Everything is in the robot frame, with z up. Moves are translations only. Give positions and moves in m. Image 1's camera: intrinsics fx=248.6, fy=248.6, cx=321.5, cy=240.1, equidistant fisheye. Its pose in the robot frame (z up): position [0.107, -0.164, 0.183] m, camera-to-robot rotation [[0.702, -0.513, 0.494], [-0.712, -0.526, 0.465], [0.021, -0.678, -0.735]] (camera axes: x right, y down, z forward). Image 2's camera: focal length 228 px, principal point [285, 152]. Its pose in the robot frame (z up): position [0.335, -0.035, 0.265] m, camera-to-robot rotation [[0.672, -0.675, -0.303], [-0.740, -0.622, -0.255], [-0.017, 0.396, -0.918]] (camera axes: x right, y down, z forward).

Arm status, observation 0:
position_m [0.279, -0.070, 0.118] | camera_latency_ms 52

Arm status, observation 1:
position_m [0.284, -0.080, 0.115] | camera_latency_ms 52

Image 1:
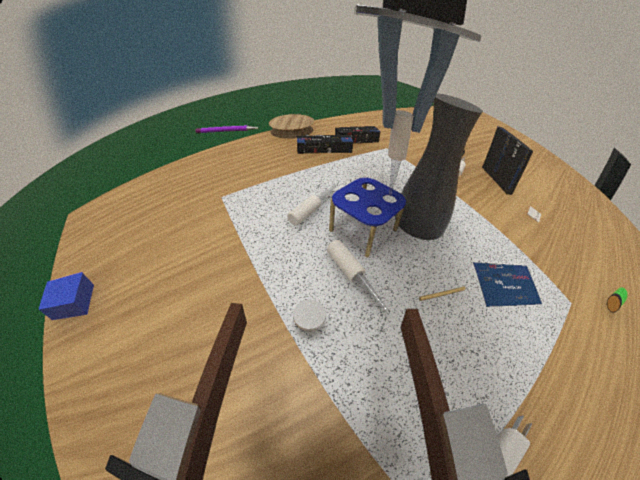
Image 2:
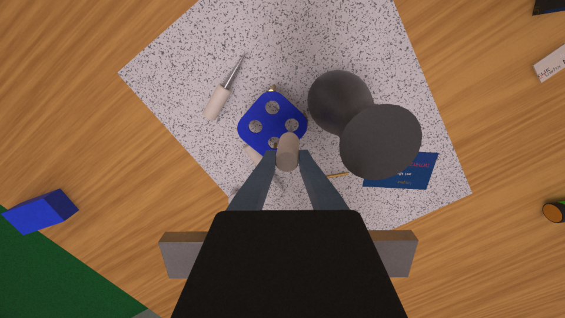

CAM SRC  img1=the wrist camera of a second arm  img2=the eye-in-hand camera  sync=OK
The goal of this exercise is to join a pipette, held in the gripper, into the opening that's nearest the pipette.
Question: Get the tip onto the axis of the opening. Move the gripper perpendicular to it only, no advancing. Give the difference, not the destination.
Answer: [0.001, 0.000, 0.000]
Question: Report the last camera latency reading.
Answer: 52 ms
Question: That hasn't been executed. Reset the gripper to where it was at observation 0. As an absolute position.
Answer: [0.279, -0.070, 0.118]
